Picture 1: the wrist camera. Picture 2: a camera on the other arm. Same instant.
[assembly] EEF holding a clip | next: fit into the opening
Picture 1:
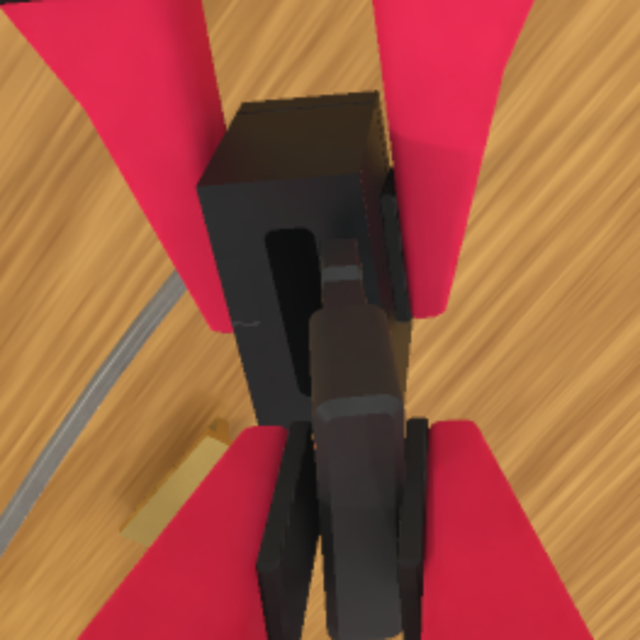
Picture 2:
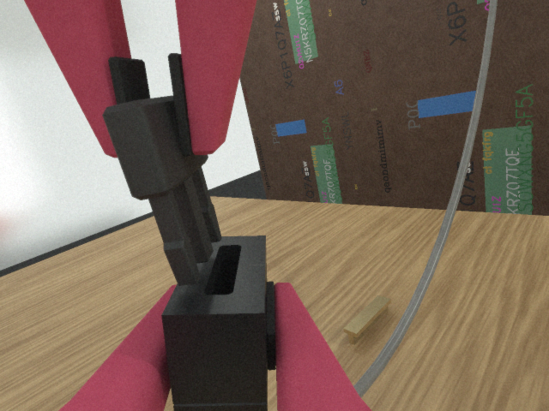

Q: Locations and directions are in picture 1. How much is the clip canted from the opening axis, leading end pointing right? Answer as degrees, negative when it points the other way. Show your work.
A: Leading end at (341, 317)
30 mm back along its center line: (360, 498)
If it were straight, that would be at (298, 519)
The difference has a component of 55.3 px right
At about 11.6 px/mm, that's 55.3 / 11.6 = 4.8 mm
Its rear end leans asin(4.8 / 30) = 9° that way, so its leading end points left
Answer: -9
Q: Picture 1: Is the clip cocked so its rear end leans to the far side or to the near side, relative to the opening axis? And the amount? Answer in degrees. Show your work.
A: Leading end at (341, 317)
30 mm back along its center line: (360, 498)
If it were straight, that would be at (298, 519)
The difference has a component of 27.0 px to the near side
At about 8.41 px/mm, that's 27.0 / 8.41 = 3.2 mm
Its rear end leans asin(3.2 / 30) = 6° that way, so its leading end points to the far side
Answer: 6° to the near side
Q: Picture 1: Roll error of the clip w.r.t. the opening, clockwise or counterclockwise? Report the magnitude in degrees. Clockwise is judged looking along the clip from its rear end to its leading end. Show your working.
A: Across its leading end, its midline runs from (323, 318) to (359, 315)
Matched to the opening, that would run from (323, 320) to (359, 313)
So it's rolled about 7° clockwise
Answer: 7° clockwise
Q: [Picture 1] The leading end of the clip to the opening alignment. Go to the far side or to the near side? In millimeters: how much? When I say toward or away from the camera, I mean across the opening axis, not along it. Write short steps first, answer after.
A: Picture 1: leading end at (341, 317), opening at (306, 316)
Picture 2: leading end at (202, 258), opening at (225, 266)
Let g be the gap along the axis, d the offset away from picture 1's camera, and s the offset to the right in picture 1
s ≈ 4.0 mm
In picture 1 it looks -0.9 mm out along the axis: 0.59 g + 0.8 d - 0.02 s = -0.9
In picture 2 it looks 2.0 mm out along the axis: 0.89 g + 0.39 d + 0.22 s = 2.0
Solving: g = 2.5 mm, d = -2.9 mm
Answer: 2.9 mm to the far side
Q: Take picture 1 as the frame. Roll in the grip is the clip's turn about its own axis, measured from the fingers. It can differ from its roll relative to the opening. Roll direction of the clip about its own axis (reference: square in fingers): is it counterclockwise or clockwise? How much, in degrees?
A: 3° clockwise
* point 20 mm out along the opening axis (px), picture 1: (274, 434)
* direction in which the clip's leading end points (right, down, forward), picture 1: [-0.17, -0.42, 0.89]
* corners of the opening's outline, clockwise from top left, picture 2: (219, 245), (241, 244), (232, 294), (202, 295)
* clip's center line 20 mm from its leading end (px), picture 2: (175, 172)
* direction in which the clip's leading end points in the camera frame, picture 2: [0.21, 0.92, 0.32]
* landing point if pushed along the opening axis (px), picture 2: (203, 269)
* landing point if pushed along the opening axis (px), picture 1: (344, 304)
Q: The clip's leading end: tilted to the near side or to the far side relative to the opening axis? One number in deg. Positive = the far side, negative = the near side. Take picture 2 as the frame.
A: 1
